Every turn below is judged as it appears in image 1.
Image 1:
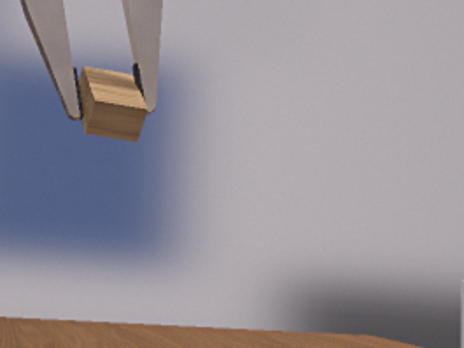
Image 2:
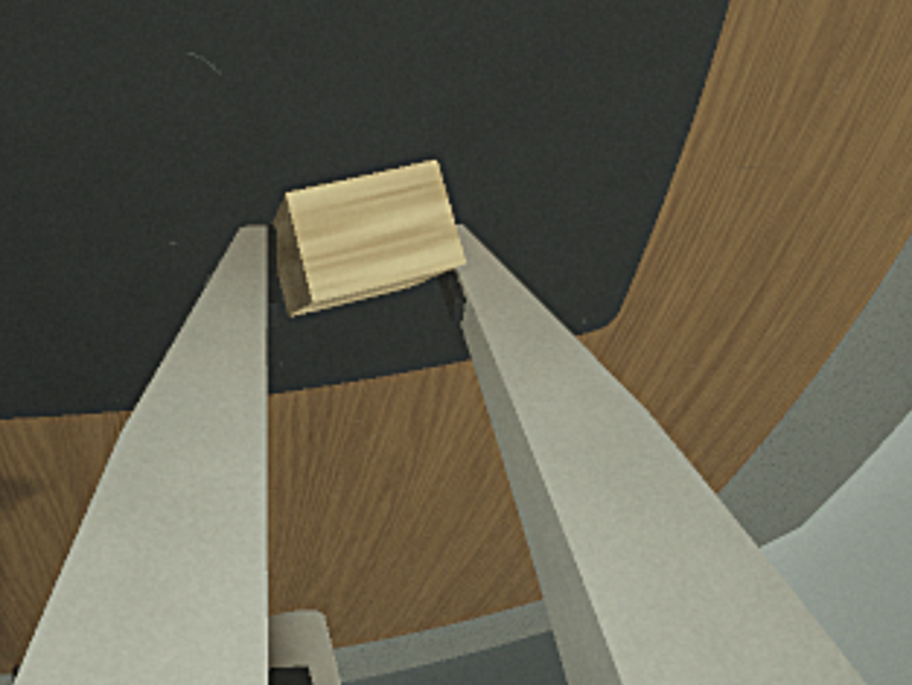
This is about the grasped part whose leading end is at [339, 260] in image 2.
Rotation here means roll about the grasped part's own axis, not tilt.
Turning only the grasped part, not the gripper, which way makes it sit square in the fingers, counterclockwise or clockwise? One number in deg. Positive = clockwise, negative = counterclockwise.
-13
